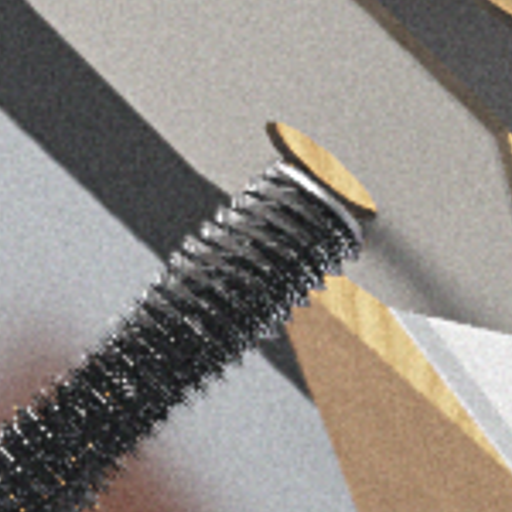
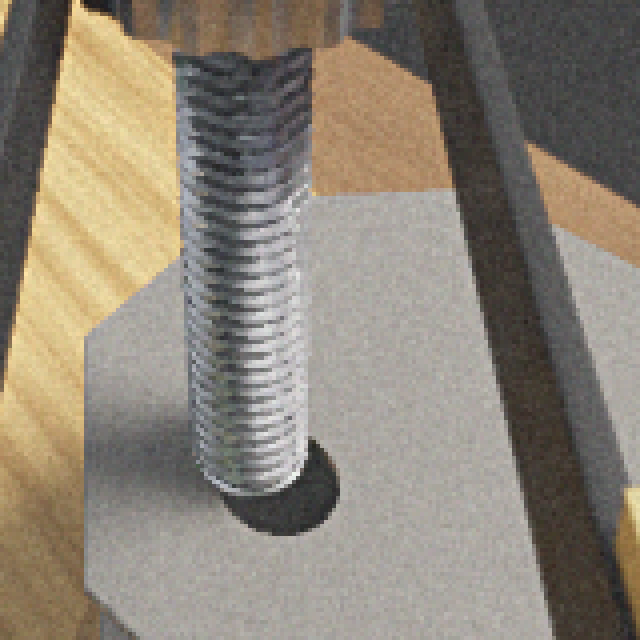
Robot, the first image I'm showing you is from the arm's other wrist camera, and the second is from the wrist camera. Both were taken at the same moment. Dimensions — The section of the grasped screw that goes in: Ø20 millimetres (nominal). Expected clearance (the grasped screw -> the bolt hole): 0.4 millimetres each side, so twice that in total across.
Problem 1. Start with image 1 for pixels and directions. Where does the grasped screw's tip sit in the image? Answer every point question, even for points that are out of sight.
(319, 201)
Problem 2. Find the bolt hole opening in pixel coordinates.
(319, 170)
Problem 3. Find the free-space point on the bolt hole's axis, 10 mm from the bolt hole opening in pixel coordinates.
(271, 216)
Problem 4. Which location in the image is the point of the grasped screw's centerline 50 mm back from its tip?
(85, 427)
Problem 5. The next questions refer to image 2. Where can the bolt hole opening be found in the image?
(277, 478)
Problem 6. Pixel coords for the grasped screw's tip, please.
(248, 448)
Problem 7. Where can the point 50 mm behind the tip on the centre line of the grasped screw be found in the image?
(244, 234)
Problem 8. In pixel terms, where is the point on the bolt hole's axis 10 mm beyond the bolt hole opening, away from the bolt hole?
(277, 440)
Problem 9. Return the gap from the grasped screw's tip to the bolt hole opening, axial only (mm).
2 mm
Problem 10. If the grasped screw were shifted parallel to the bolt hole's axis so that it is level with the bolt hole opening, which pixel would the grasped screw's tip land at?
(248, 456)
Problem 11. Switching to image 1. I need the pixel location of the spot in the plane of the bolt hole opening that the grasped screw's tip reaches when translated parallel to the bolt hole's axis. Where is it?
(329, 191)
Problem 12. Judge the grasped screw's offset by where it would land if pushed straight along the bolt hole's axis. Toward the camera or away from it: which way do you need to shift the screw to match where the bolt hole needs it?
Toward
